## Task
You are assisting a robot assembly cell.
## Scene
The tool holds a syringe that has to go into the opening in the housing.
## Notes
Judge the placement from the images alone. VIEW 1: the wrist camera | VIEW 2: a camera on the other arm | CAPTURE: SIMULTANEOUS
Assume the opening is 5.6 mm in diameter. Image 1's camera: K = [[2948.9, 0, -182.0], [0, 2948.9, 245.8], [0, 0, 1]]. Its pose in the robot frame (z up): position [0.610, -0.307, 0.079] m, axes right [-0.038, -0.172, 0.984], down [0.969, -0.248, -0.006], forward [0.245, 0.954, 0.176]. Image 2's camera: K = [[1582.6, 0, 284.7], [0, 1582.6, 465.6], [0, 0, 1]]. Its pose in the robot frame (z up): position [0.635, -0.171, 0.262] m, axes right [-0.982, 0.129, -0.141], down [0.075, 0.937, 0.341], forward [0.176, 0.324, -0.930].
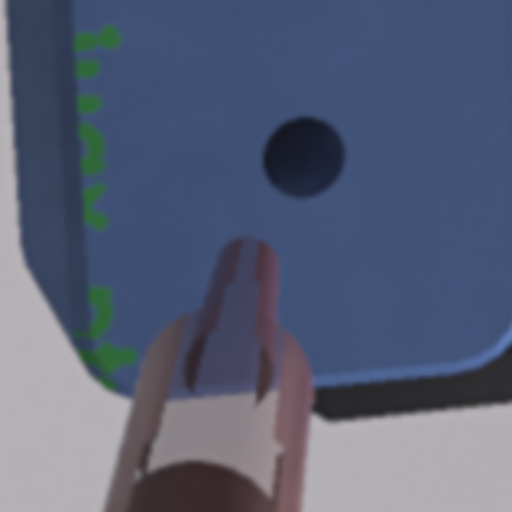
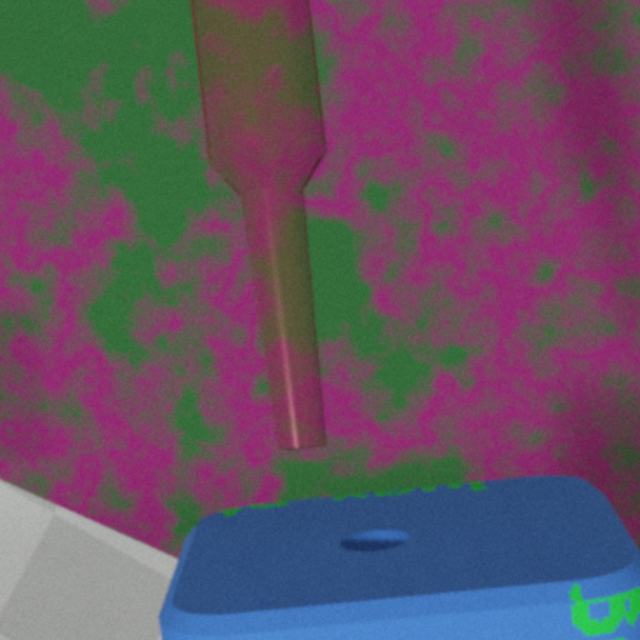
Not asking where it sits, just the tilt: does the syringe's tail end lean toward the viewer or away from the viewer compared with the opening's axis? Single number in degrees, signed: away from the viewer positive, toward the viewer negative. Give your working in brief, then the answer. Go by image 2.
If it were straight, the syringe would be seen about 77° from end-on
It's seen about 92° from end-on
Its tail end leans 92 - 77 = 15° away from the viewer, so its tip points toward the viewer
=> 15
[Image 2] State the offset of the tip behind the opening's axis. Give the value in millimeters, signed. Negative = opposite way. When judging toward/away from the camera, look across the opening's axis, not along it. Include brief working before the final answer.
Image 2: tip at [301, 448], opening at [374, 540]
Image 1: tip at [247, 267], opening at [303, 157]
Let g be the gap along the axis, d the offset away from image 2's camera, and s the offset to the right in image 2
s ≈ -5.1 mm
In image 2 it looks 8.2 mm out along the axis: 0.96 g + 0.29 d + 0.01 s = 8.2
In image 1 it looks 7.7 mm across the axis (down is positive): 0.75 d - 0.66 s = 7.7
Solving: g = 6.8 mm, d = 5.8 mm
=> 5.8
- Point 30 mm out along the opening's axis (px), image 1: [429, 272]
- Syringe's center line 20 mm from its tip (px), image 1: [229, 364]
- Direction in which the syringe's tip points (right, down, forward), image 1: [0.19, -0.28, 0.94]
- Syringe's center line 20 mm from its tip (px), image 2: [273, 208]
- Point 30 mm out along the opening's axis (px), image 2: [334, 160]
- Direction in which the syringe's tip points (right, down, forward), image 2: [0.11, 0.99, -0.03]
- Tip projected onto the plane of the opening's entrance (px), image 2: [310, 527]
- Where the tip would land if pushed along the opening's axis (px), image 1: [224, 241]
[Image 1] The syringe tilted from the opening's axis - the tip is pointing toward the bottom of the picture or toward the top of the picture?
Up
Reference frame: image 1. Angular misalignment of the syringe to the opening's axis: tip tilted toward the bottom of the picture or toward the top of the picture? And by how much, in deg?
2° up
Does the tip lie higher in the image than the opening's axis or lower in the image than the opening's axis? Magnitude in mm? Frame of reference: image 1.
5.7 mm lower
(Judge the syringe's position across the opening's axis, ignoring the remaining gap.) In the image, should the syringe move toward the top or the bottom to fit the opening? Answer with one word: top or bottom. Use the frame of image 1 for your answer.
top
